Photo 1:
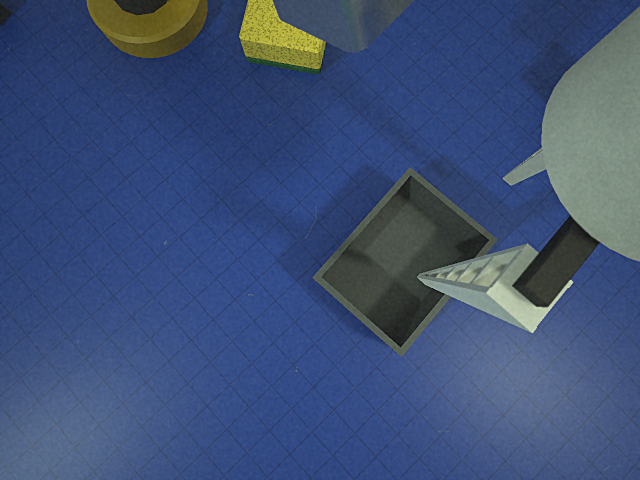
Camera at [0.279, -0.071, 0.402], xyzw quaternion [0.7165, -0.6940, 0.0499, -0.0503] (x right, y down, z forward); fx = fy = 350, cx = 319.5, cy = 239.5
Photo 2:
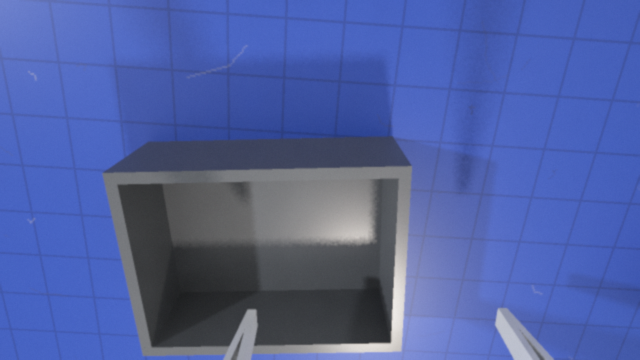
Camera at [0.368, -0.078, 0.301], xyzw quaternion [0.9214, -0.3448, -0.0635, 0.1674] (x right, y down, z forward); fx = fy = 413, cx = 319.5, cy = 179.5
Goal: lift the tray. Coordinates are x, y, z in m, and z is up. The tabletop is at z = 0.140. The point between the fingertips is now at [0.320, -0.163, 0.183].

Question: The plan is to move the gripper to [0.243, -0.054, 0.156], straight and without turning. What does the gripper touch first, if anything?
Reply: The tray

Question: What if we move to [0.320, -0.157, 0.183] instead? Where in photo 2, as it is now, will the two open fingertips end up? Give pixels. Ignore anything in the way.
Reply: [245, 307] and [487, 306]

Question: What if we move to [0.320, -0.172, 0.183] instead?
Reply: [274, 333] and [510, 332]
